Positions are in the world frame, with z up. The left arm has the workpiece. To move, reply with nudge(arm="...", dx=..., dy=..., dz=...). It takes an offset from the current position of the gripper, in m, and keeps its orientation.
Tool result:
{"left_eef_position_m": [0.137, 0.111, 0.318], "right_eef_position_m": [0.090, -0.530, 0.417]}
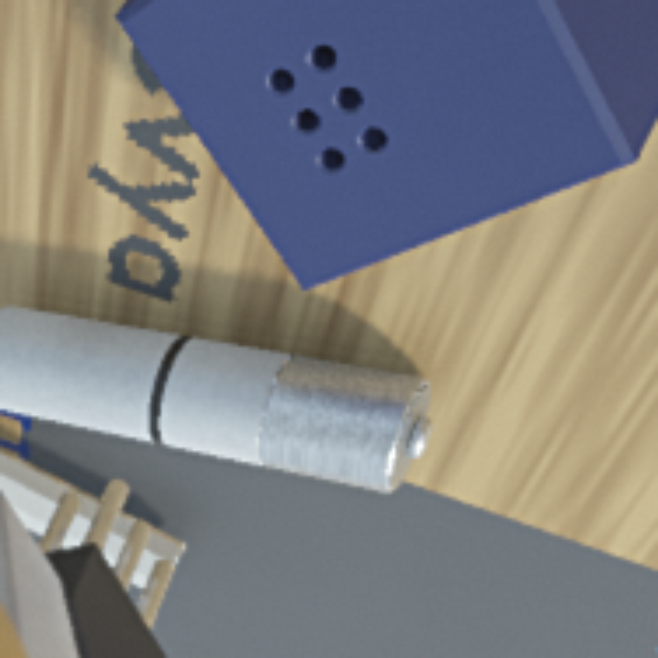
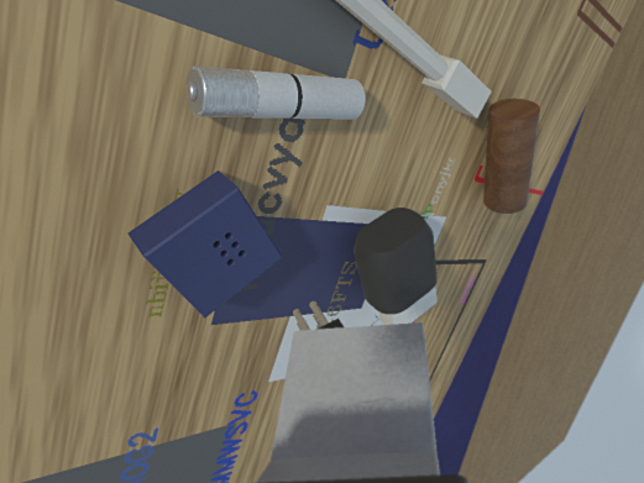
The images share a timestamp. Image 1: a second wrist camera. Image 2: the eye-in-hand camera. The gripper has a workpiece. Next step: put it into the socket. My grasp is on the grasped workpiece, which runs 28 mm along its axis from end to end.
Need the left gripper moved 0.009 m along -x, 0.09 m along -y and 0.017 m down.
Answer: nudge(arm="left", dx=-0.009, dy=-0.090, dz=-0.017)
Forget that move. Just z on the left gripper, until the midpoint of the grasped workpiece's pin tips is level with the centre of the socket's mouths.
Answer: nudge(arm="left", dx=0.000, dy=0.000, dz=-0.037)
